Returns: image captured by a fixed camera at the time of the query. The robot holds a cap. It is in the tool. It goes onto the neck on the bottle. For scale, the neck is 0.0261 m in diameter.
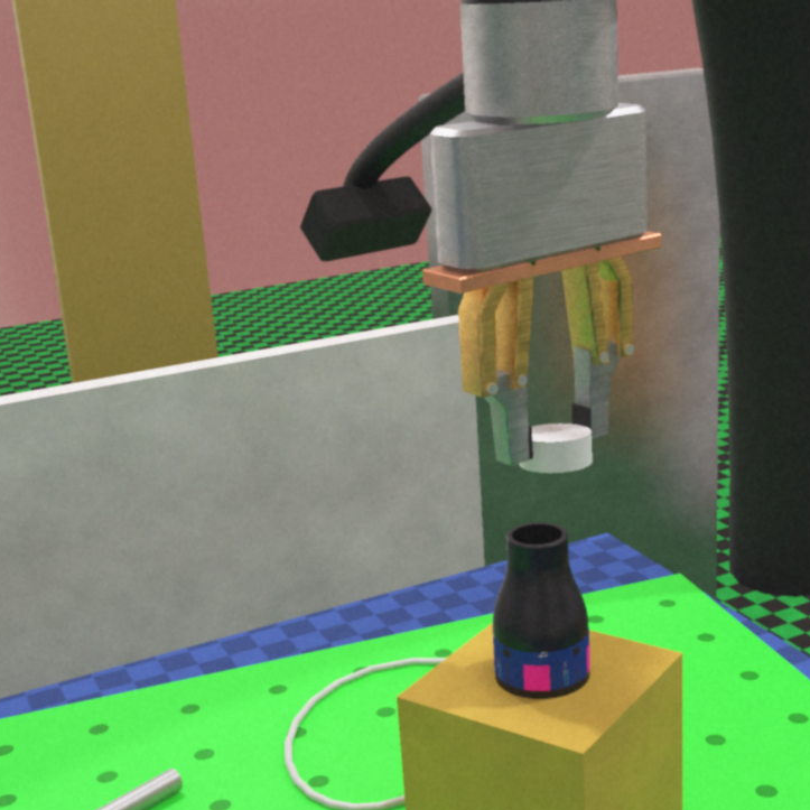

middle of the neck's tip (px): (537, 534)
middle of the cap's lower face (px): (555, 463)
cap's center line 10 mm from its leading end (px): (554, 440)
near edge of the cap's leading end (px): (556, 473)
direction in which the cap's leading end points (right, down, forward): [0.05, 0.97, 0.24]
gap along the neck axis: 27.9 mm
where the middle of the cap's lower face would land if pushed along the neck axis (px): (557, 524)
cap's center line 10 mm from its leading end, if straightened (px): (554, 440)
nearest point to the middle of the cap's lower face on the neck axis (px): (534, 472)
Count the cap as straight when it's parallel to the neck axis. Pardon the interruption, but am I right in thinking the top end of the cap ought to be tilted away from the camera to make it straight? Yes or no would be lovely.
No
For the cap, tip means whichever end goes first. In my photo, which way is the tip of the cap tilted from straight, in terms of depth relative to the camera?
Toward the camera
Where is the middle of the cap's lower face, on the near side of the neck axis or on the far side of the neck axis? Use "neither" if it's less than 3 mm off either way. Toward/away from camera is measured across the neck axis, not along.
far side
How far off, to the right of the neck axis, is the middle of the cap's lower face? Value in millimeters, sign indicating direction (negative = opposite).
8.9
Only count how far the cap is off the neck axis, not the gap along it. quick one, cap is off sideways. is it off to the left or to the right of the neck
to the right
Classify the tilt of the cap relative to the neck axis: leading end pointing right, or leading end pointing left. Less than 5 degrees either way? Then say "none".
none
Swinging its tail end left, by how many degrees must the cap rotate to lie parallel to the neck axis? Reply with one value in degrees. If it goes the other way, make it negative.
0
